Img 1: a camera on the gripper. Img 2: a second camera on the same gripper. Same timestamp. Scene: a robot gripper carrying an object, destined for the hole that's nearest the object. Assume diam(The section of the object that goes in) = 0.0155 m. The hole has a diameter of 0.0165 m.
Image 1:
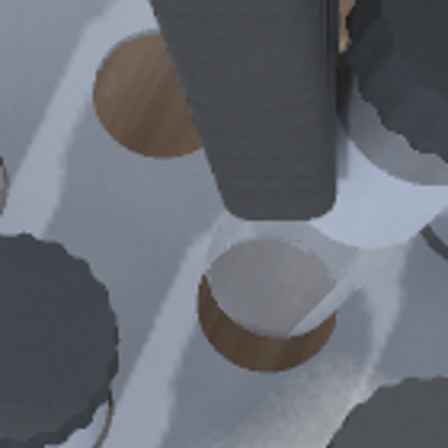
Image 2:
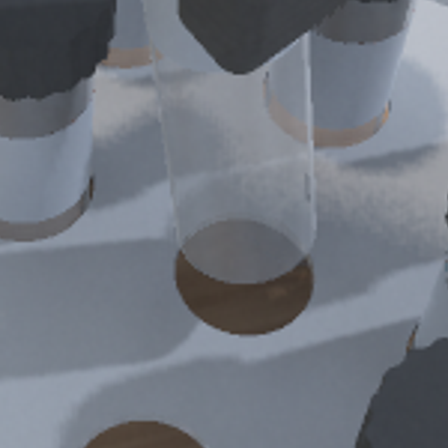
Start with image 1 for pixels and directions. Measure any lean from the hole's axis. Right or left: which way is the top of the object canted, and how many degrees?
Right, 10 degrees

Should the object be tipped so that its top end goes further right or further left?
left

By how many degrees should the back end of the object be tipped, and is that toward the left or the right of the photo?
10°, toward the left.

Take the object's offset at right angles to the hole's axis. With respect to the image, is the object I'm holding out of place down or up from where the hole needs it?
up

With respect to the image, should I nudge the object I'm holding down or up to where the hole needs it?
down

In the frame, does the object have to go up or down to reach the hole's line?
It has to go down in the frame.

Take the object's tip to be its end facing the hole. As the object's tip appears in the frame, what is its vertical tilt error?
Tip tilted down
